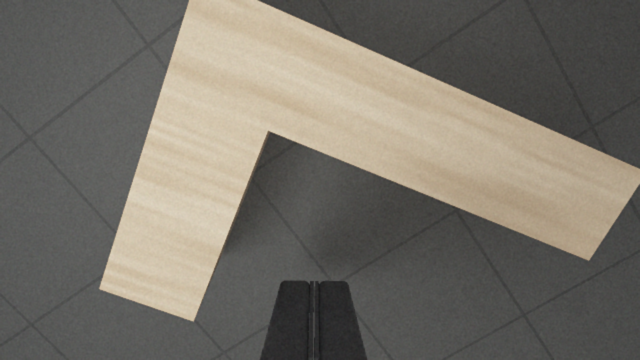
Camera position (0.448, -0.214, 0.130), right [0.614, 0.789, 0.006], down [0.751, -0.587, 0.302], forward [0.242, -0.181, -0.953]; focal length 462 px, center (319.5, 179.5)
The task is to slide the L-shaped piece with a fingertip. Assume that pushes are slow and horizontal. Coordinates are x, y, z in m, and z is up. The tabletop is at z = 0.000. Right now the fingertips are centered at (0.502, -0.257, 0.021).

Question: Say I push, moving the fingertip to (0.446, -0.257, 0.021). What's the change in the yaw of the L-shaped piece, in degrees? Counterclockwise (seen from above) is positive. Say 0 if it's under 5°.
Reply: -33

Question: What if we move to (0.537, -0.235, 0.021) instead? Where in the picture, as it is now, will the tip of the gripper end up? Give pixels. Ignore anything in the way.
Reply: (453, 347)

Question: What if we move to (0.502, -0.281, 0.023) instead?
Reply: (242, 353)
